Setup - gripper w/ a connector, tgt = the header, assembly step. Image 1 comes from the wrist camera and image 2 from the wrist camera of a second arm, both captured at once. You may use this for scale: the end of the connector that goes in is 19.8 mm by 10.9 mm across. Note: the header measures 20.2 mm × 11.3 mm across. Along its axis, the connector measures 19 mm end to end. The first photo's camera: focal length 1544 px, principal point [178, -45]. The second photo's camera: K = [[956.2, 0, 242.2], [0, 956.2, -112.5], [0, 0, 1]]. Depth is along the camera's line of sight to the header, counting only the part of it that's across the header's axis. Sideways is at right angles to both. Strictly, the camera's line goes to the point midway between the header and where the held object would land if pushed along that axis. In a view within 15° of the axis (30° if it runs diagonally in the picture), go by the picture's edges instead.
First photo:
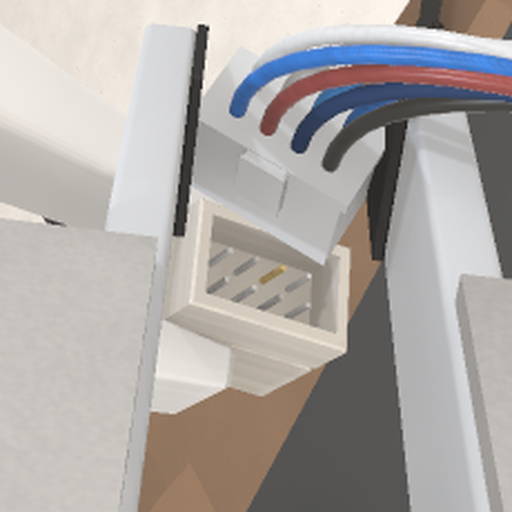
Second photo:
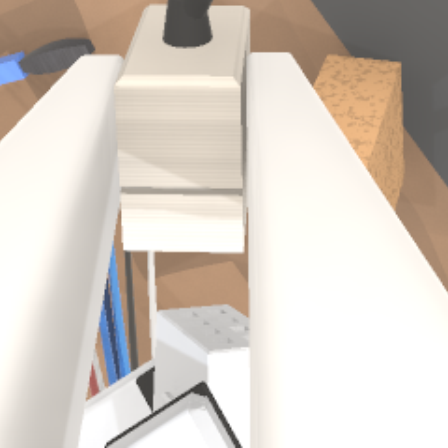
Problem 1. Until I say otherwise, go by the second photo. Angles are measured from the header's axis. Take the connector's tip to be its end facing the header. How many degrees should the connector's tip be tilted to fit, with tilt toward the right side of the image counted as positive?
-4°
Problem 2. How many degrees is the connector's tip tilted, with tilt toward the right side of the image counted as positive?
4°
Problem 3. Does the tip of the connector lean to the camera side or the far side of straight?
It leans to the far side, by 25°.
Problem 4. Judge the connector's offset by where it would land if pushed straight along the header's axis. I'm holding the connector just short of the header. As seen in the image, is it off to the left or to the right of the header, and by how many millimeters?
To the right, 3.0 mm
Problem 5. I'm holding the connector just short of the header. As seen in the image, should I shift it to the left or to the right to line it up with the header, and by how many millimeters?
To the left, 3.0 mm
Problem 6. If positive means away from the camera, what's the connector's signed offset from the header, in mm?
-8.6 mm
